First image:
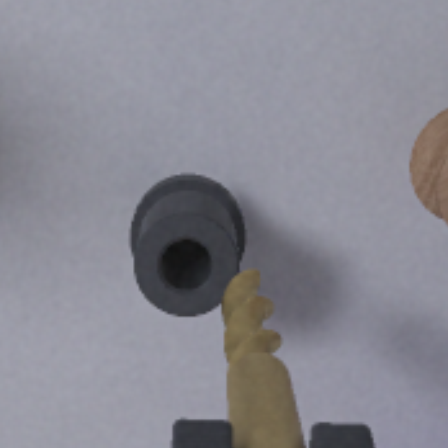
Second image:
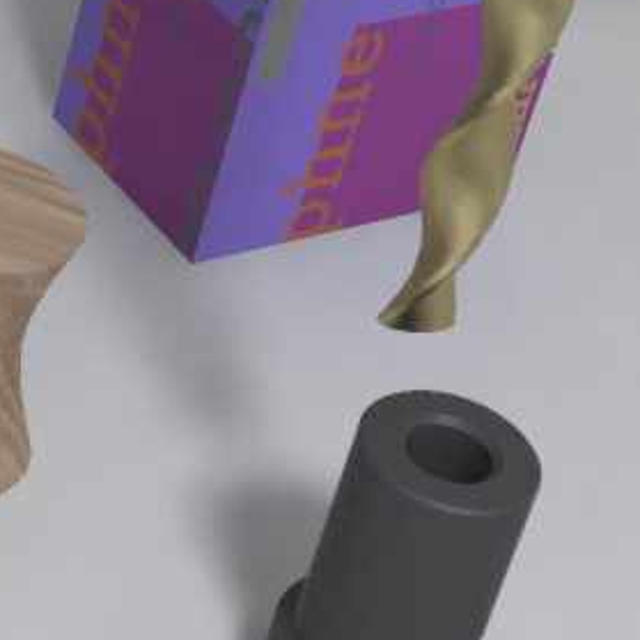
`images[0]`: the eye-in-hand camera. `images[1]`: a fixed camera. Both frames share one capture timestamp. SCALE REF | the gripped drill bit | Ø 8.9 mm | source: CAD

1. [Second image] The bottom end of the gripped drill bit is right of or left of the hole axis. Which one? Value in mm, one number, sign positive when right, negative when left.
-7.6
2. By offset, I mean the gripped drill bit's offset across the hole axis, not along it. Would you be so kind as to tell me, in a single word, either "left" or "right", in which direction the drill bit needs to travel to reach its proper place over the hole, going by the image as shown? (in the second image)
right
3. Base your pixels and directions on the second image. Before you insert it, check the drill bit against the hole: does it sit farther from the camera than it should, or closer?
Farther
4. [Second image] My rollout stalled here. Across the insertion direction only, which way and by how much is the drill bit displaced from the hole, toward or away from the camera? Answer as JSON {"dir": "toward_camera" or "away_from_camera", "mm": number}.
{"dir": "away_from_camera", "mm": 7.8}
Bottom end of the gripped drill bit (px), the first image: (245, 291)
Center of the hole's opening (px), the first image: (186, 265)
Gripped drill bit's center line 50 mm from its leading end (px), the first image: (256, 366)
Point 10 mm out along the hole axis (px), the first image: (185, 277)
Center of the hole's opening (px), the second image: (450, 448)
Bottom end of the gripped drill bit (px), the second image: (416, 320)
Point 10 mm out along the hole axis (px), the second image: (478, 372)
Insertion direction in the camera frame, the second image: [-0.19, 0.82, 0.54]
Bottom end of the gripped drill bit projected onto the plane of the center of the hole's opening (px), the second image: (395, 381)
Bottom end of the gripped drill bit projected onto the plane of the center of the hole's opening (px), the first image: (243, 281)
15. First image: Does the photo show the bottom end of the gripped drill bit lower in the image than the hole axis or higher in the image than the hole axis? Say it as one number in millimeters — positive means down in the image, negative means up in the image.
2.8
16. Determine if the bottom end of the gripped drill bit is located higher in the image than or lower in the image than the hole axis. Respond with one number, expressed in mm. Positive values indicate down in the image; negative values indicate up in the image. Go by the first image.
2.8
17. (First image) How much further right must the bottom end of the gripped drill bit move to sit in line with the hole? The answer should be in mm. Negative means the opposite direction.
-10.5
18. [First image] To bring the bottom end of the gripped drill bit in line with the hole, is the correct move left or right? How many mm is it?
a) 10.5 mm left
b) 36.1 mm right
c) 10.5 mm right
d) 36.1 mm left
a
